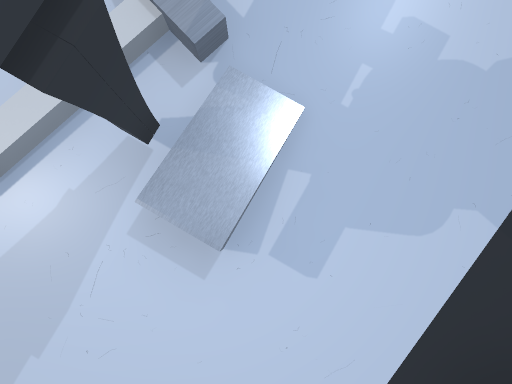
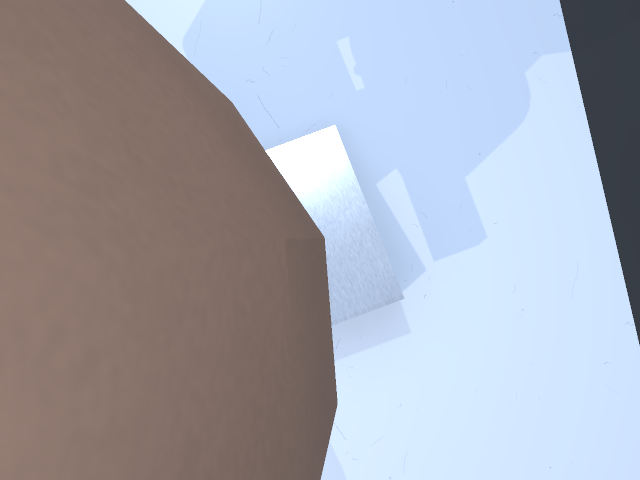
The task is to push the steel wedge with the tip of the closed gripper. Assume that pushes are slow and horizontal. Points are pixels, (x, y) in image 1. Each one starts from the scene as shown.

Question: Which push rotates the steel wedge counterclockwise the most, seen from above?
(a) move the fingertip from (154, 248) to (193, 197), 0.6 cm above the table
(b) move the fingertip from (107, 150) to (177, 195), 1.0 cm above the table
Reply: (b)
